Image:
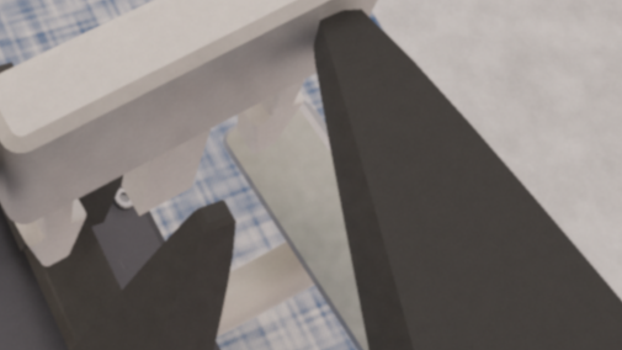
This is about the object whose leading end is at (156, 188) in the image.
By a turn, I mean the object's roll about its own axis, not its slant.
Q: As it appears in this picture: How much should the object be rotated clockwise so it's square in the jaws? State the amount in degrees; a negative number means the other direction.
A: 26.8
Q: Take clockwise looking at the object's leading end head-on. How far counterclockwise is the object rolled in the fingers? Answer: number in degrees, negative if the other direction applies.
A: -26.8
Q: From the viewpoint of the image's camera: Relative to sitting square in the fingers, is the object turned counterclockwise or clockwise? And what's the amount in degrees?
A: Counterclockwise, 26.8°
